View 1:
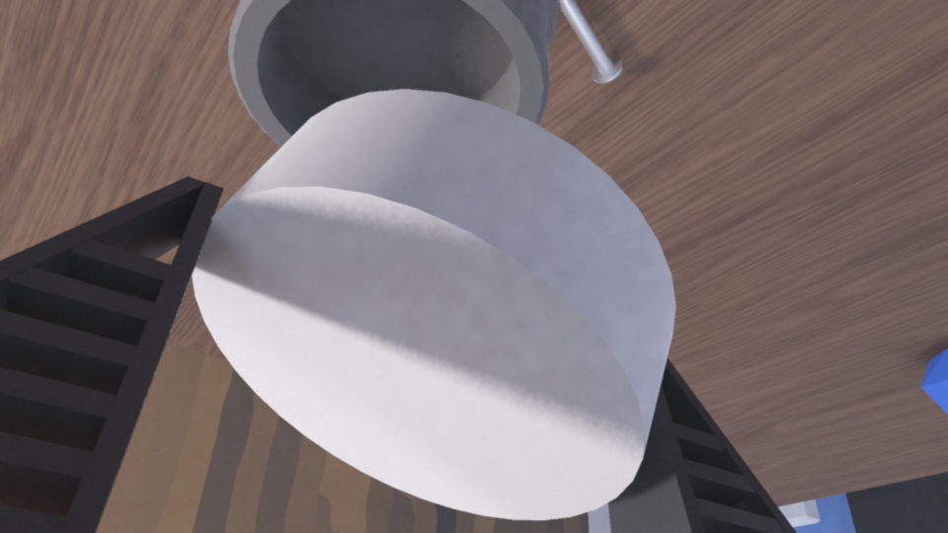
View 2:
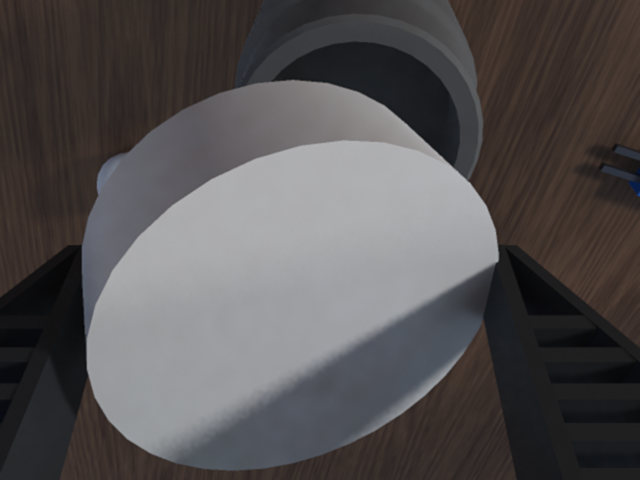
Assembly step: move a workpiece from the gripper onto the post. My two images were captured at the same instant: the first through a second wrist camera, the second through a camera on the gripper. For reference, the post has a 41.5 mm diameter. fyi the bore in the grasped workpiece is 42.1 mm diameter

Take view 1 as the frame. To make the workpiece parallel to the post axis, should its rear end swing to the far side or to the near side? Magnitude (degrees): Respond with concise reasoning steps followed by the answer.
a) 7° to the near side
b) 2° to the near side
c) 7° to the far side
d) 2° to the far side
If it were straight, the workpiece would be seen about 57° from end-on
It's seen about 50° from end-on
Its rear end leans 57 - 50 = 7° to the near side, so its leading end points to the far side
So: c
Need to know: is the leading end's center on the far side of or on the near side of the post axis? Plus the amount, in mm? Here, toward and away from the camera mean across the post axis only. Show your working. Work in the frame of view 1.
View 1: leading end at [460, 277], post at [390, 92]
View 2: leading end at [274, 253], post at [354, 145]
Let g be the gap along the axis, d the offset away from view 1's camera, and s the offset to the right in view 1
s ≈ 10.6 mm
In view 1 it looks 18.6 mm out along the axis: 0.68 g + 0.73 d - 0.06 s = 18.6
In view 2 it looks 13.9 mm out along the axis: 0.46 g - 0.84 d + 0.28 s = 13.9
Solving: g = 26.6 mm, d = 1.6 mm
So: far side, 1.6 mm
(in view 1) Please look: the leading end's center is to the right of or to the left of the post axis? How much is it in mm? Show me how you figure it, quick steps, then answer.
Leading end at [460, 277], post at [390, 92]
Gap along the axis ≈ 26.5 mm
Pushed straight on, it lands at [469, 111]
Its miss has a component of 80.5 px right
Scale that way ≈ 7.58 px/mm
Offset = 80.5 / 7.58 = 10.6 mm
So: right, 10.6 mm
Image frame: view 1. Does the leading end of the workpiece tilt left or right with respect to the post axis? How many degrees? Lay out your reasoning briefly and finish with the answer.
Leading end at [460, 277]
10 mm back along its center line: [423, 342]
If it were straight, that would be at [456, 357]
The difference has a component of 34.1 px left
At about 9.65 px/mm, that's 34.1 / 9.65 = 3.5 mm
Its rear end leans asin(3.5 / 10) = 20° that way, so its leading end points right
So: right, 20°
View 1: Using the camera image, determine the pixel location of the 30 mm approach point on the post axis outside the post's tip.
[361, 286]
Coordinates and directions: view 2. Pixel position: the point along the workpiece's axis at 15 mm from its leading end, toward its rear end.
[311, 331]
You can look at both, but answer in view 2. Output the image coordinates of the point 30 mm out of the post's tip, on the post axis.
[355, 259]
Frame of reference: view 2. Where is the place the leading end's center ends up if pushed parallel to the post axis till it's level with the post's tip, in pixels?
[291, 155]
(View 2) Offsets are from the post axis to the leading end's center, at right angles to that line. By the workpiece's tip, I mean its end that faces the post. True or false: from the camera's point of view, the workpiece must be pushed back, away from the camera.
False
